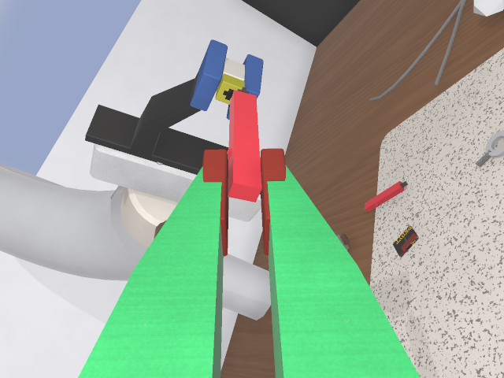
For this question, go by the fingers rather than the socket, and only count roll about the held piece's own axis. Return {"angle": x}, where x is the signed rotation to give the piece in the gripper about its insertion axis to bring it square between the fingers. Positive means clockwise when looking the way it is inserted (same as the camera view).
{"angle": -18}
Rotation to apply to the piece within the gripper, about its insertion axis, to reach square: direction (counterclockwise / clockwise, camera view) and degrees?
counterclockwise, 18°
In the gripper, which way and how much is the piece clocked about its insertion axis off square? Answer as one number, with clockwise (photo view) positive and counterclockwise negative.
18°
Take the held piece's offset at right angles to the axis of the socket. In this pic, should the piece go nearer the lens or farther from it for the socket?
Farther
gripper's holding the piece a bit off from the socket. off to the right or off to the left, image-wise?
to the right
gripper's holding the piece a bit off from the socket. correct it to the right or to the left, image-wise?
to the left
